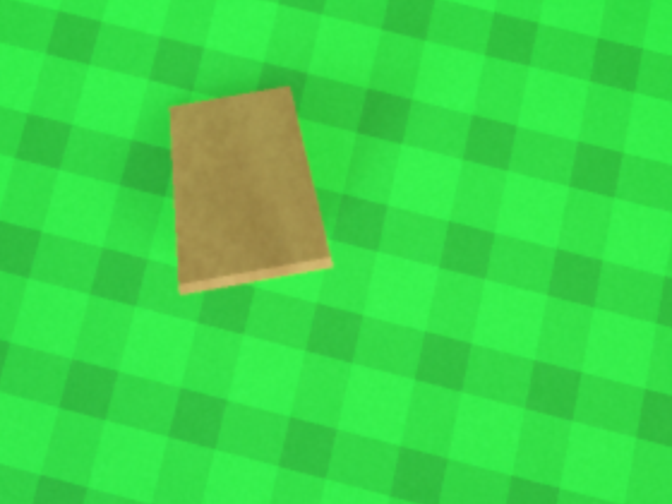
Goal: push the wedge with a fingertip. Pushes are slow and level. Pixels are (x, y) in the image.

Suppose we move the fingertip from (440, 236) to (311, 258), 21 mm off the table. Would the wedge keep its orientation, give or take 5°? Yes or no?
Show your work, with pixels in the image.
In the image, it goes mostly left.
The center of mass is at (246, 201).
The push's line passes below the center of mass.
Pushing left, below the center of mass, turns it clockwise.
Answer: No
